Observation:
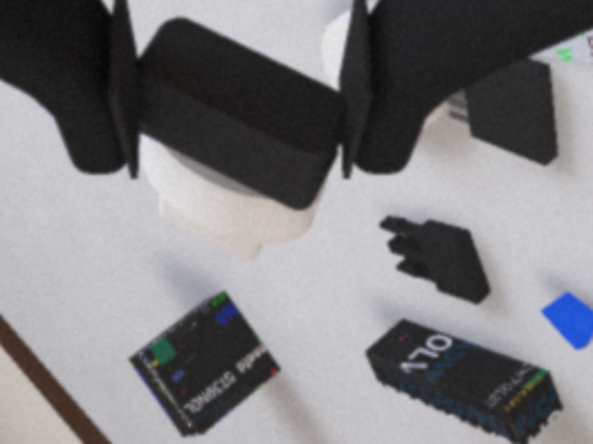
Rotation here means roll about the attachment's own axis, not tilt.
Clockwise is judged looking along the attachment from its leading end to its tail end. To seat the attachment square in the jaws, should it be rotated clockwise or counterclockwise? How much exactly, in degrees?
27.2° clockwise
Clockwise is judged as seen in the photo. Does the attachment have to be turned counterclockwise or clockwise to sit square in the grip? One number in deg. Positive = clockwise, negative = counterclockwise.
-27.2
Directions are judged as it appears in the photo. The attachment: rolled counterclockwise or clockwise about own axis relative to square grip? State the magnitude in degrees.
27.2° clockwise
